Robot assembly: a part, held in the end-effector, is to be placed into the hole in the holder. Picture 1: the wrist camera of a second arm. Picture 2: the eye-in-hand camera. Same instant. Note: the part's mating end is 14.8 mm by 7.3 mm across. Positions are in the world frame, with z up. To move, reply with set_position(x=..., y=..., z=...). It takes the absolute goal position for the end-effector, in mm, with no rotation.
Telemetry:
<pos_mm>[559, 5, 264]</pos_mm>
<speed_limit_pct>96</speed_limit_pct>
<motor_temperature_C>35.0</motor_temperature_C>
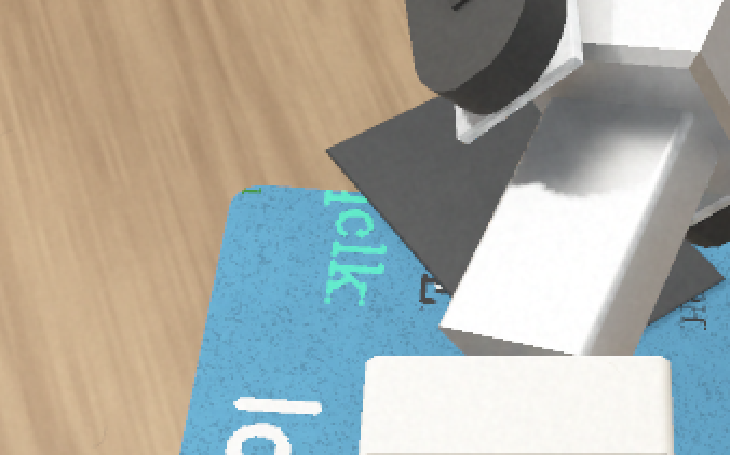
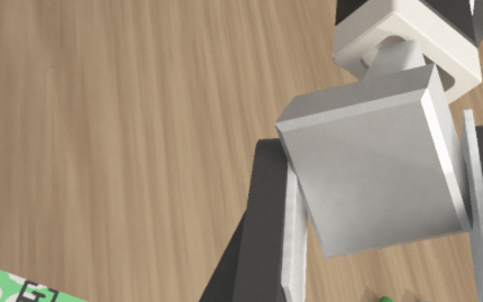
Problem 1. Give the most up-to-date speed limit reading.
96%
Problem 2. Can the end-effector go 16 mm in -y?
set_position(x=559, y=-11, z=264)
